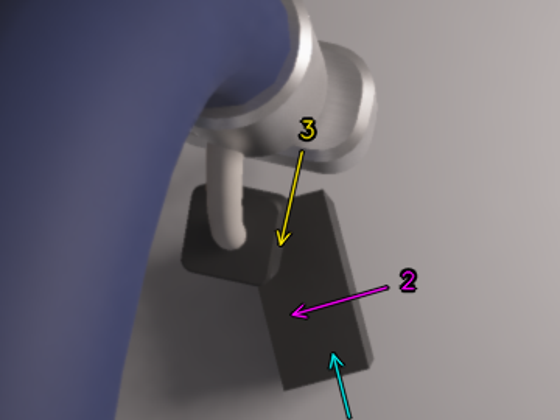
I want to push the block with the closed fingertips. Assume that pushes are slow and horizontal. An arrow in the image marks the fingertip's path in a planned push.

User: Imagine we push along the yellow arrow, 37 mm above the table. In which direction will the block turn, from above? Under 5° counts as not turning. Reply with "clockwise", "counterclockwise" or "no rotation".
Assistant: counterclockwise
